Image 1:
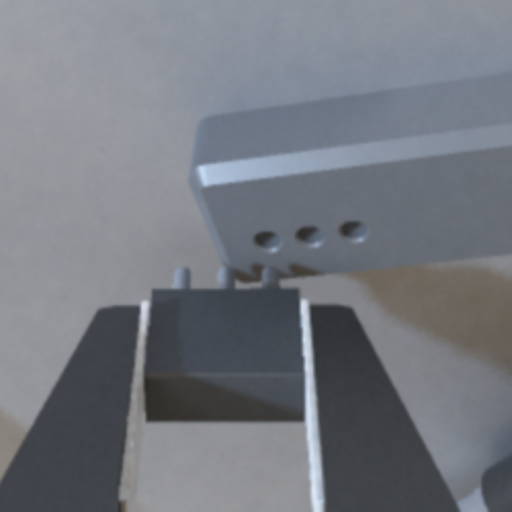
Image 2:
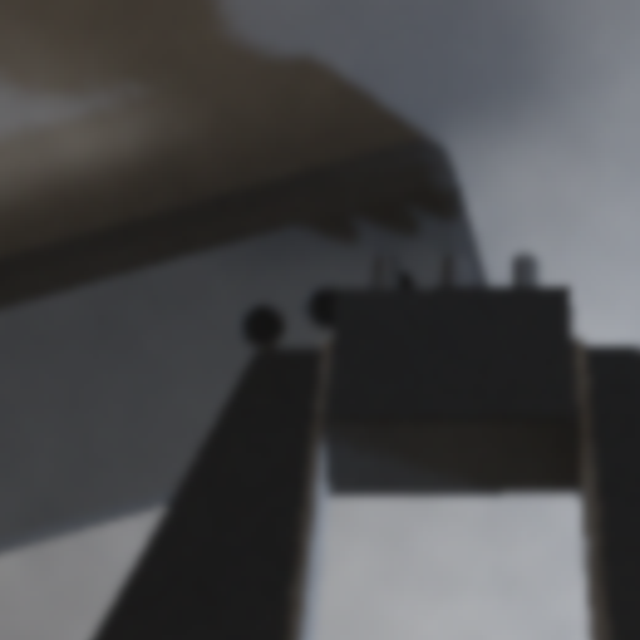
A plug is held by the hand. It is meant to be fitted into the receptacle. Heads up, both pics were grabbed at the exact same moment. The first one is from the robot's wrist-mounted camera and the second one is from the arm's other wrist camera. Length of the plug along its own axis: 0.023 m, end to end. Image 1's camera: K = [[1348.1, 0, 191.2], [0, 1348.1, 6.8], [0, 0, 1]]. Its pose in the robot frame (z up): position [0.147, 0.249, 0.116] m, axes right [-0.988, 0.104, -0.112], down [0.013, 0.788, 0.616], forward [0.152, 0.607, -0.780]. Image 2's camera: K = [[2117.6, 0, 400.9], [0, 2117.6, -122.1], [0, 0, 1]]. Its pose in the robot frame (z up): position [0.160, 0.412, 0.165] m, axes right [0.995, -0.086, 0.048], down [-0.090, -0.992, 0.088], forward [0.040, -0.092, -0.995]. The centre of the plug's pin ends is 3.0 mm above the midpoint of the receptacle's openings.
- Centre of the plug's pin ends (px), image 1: (226, 273)
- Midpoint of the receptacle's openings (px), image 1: (310, 236)
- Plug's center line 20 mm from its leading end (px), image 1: (225, 381)
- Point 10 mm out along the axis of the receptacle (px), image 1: (306, 305)
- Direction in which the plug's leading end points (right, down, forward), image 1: [0.03, -0.37, 0.93]
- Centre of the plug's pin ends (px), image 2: (455, 265)
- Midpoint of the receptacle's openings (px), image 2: (327, 307)
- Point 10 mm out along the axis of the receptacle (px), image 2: (329, 349)
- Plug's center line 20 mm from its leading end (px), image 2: (452, 431)
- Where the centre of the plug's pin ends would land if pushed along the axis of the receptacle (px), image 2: (452, 254)
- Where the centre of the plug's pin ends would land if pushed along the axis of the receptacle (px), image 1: (229, 254)
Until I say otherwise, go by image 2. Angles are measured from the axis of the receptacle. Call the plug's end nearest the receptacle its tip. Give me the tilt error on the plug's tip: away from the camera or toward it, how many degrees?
Toward the camera, 15.8°
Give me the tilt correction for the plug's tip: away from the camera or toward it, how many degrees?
Away from the camera, 15.8°
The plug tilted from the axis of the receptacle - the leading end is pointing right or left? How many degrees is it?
Right, 6.9°
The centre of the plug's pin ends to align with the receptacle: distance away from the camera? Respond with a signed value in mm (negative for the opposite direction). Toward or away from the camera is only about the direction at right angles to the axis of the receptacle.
+2.5
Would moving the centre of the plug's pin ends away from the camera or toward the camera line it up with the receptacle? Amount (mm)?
Away, 2.5 mm
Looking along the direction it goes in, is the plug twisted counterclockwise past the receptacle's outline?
No.
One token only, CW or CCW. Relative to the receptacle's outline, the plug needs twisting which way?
CCW
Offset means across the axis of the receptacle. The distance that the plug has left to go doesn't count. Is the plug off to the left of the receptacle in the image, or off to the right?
It's off to the right.
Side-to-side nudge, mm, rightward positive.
-9.9 mm
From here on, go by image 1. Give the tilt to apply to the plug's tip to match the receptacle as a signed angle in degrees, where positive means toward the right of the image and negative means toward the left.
+3.8°
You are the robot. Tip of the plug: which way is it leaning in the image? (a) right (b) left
b
